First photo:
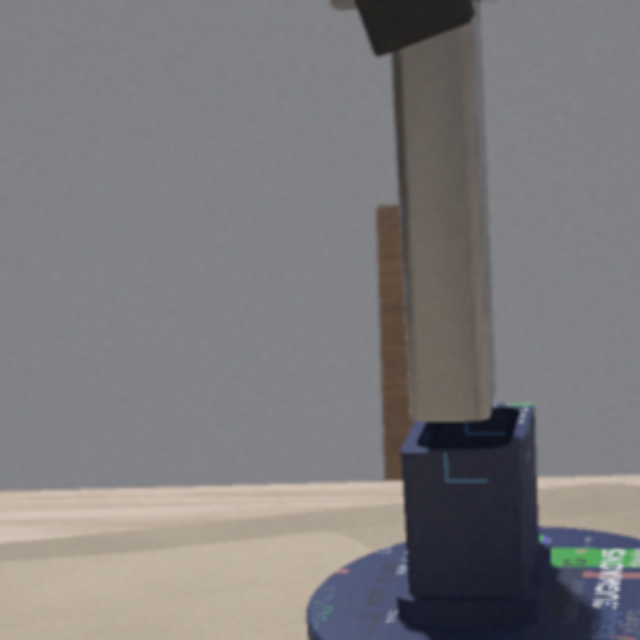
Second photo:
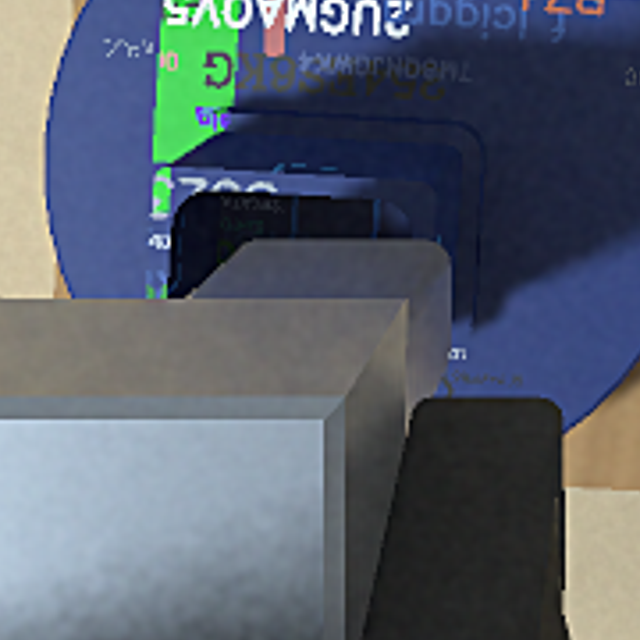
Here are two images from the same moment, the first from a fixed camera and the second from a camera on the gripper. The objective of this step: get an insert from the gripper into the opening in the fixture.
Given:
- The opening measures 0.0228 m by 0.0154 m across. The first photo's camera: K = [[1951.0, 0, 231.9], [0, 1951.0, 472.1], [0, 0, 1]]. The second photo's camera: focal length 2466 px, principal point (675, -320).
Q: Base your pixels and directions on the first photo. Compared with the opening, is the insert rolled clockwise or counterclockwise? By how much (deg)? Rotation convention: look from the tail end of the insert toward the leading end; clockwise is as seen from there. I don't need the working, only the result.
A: Counterclockwise, 3°

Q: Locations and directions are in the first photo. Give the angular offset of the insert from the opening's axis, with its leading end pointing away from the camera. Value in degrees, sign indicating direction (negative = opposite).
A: 0

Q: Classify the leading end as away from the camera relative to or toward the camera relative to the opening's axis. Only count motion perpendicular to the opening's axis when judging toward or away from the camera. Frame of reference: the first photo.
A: Toward

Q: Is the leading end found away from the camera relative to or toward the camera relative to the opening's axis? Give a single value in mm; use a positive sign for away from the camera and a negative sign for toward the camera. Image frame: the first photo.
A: -5.6

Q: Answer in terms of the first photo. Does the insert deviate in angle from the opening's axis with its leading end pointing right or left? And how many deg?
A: 0°

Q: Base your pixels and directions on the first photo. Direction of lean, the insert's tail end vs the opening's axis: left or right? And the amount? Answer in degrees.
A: 0°
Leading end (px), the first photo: (453, 402)
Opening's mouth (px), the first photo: (469, 427)
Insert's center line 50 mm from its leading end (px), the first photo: (439, 91)
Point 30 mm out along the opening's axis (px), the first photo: (461, 249)
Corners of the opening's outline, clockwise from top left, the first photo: (433, 407), (523, 406), (508, 449), (412, 449)
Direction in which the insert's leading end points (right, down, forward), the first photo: [0.08, 0.94, 0.32]
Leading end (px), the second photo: (341, 310)
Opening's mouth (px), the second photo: (289, 277)
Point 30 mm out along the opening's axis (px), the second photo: (226, 347)
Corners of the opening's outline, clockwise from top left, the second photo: (173, 187), (415, 201), (405, 367), (163, 352)
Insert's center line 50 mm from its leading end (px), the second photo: (235, 454)
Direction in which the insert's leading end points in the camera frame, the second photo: [0.01, 0.05, 1.00]
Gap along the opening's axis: 6.1 mm
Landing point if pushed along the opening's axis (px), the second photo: (351, 296)
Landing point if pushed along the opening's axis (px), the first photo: (455, 438)
